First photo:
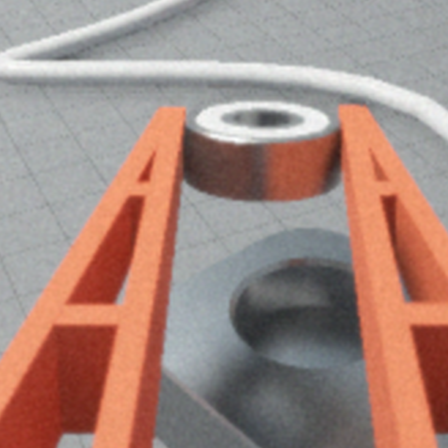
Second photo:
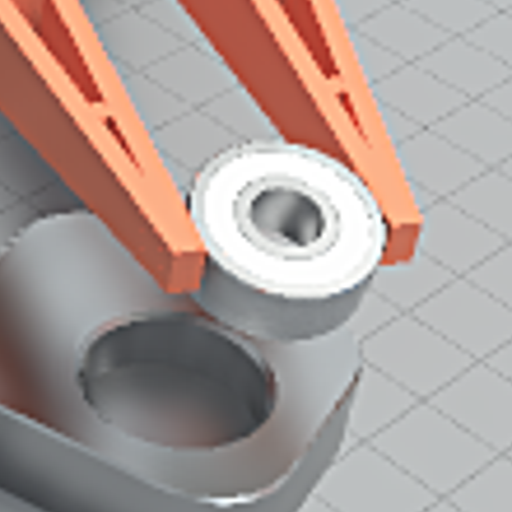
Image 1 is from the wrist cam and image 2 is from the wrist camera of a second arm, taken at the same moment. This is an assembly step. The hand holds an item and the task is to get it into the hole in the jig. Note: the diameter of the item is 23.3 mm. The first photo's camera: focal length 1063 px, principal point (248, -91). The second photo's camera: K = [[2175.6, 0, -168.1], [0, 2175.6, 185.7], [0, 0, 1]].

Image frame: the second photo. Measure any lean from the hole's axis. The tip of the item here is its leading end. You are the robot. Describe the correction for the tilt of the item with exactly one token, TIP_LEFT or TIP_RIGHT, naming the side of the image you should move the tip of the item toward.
TIP_RIGHT
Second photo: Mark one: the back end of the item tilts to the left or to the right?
right
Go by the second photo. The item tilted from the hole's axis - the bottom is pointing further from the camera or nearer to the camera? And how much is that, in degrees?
further, 12°
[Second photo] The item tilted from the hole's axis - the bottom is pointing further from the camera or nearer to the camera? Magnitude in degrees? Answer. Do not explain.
further, 12°
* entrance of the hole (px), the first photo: (313, 308)
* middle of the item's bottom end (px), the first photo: (261, 175)
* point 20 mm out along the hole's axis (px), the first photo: (314, 190)
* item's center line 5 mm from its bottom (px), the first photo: (262, 142)
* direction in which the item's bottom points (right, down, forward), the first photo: [-0.02, 1.00, 0.06]
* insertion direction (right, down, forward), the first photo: [0.01, 0.96, 0.29]
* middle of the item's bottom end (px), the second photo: (269, 260)
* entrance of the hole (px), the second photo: (175, 377)
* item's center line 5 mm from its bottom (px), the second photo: (279, 235)
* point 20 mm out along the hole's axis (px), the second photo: (199, 255)
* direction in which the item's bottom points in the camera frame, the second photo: [-0.08, 0.62, 0.78]
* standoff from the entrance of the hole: 20.6 mm
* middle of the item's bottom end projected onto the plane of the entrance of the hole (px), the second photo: (240, 386)
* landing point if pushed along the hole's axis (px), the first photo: (262, 295)
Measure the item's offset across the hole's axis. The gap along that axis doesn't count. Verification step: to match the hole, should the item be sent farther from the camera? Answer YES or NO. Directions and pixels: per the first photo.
NO
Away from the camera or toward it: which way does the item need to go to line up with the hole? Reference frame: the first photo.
toward
